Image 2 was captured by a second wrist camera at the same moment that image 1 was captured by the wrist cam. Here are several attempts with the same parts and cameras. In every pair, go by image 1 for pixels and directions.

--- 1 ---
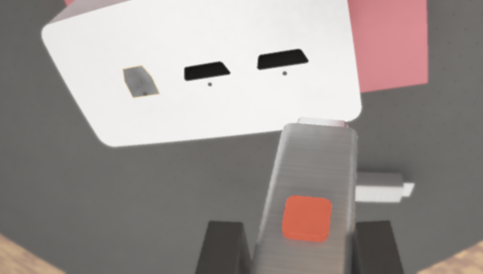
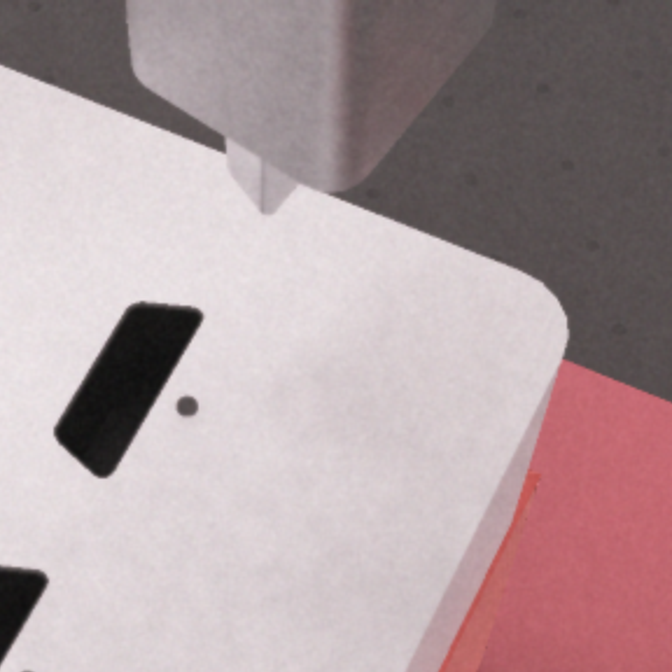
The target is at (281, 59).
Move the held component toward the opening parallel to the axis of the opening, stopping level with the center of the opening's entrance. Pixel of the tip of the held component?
(321, 77)

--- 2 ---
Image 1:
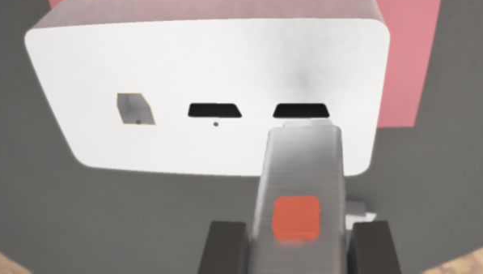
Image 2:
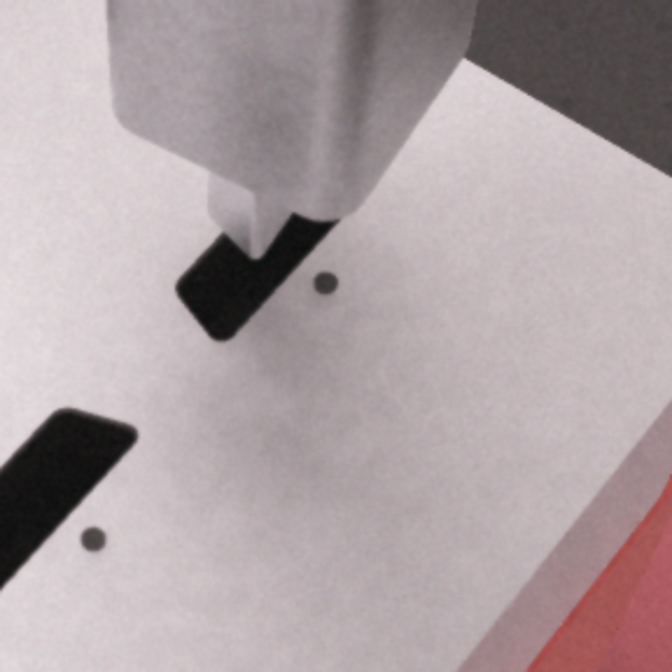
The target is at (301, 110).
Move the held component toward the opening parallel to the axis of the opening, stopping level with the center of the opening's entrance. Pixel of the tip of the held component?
(307, 110)

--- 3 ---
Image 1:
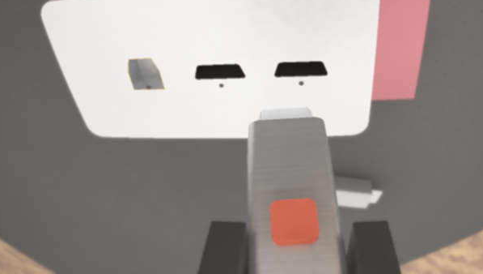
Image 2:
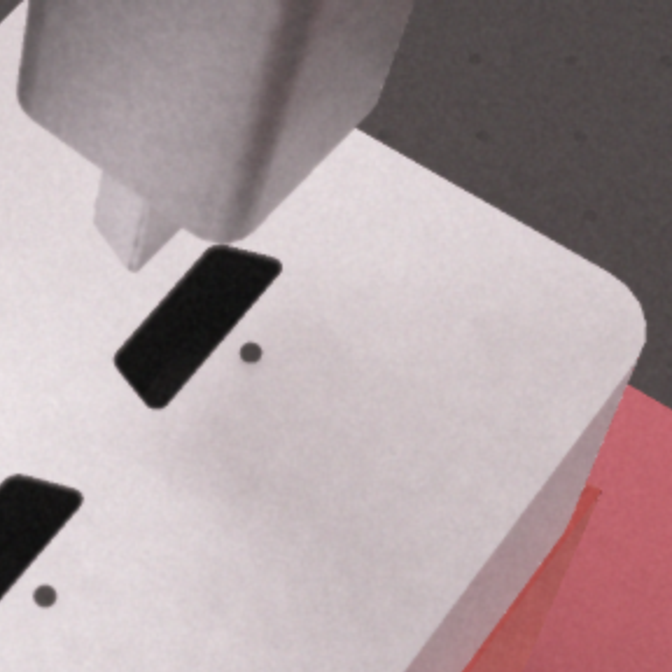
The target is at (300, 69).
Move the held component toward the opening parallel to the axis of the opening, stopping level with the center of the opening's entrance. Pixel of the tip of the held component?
(287, 70)

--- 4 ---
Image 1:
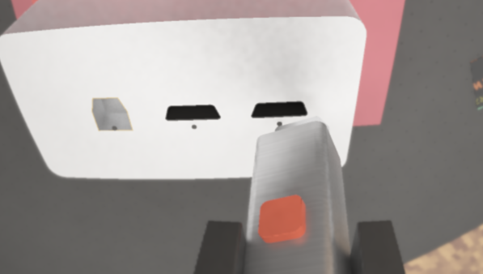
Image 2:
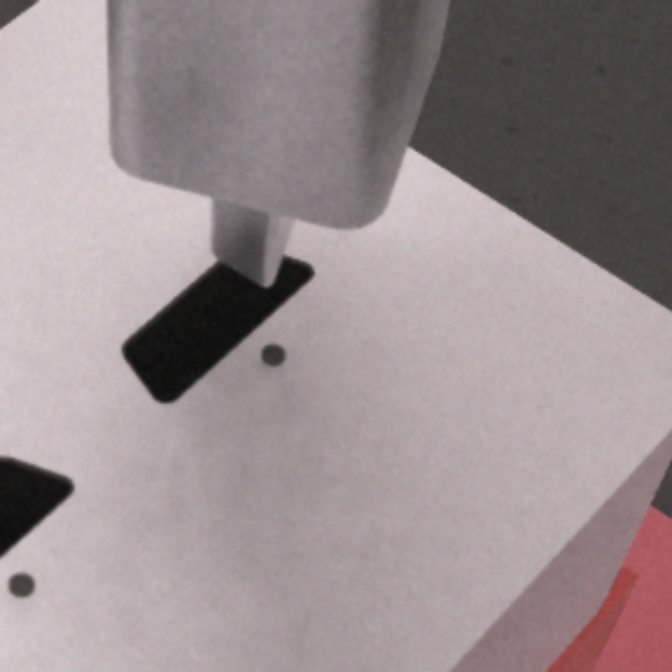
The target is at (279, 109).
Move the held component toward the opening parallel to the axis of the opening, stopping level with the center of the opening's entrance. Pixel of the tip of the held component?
(296, 108)

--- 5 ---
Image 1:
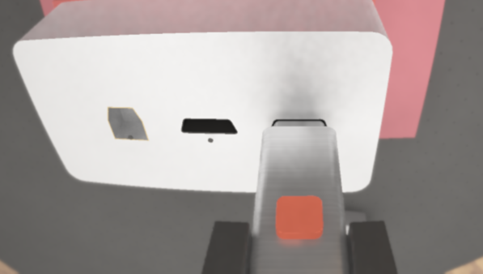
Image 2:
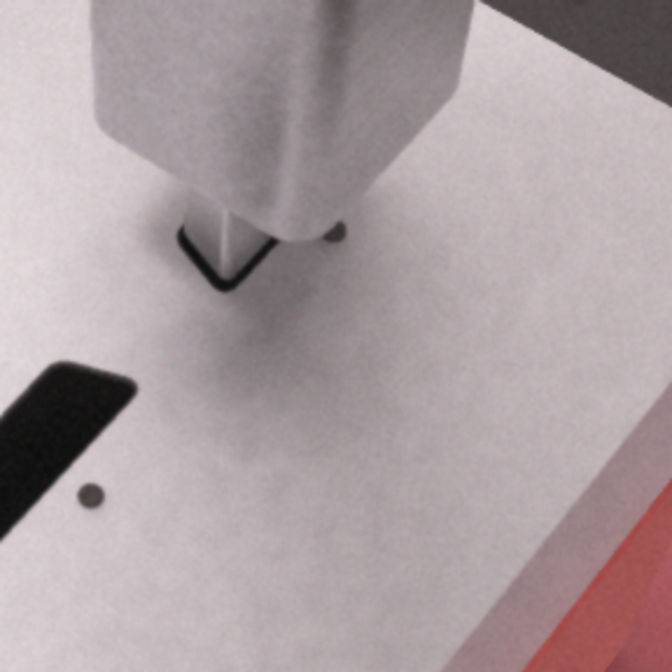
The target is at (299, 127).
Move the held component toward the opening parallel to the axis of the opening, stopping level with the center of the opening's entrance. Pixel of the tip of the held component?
(299, 127)
